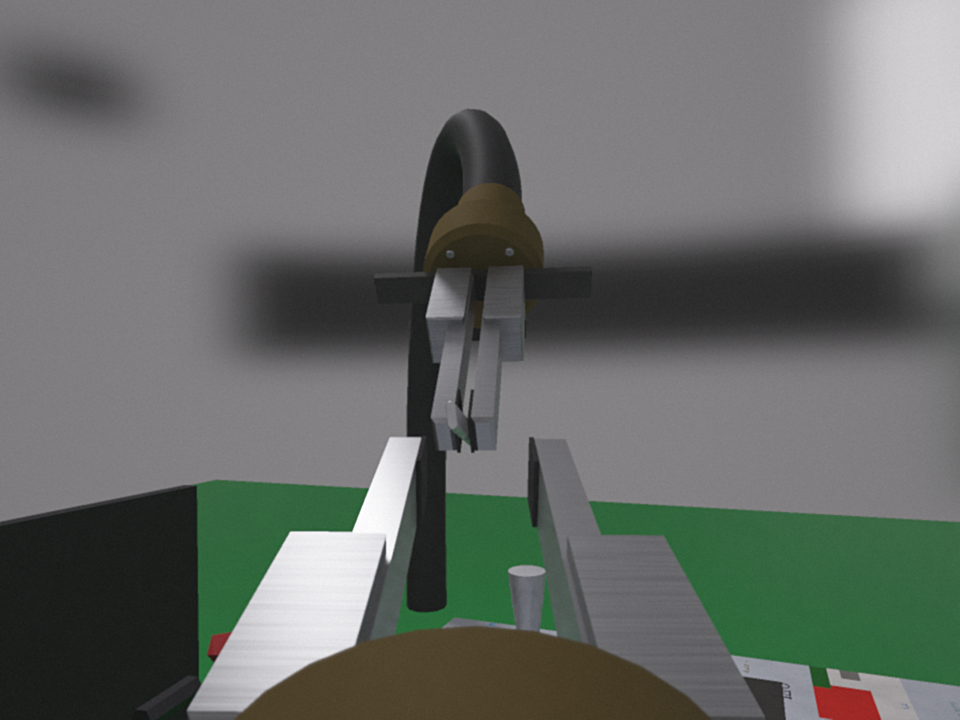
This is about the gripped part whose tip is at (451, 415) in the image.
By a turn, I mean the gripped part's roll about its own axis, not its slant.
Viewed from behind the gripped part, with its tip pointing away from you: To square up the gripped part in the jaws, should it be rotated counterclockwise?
yes
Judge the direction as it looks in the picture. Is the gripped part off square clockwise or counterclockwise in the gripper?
counterclockwise
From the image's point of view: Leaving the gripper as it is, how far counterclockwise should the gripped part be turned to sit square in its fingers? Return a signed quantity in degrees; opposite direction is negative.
-7
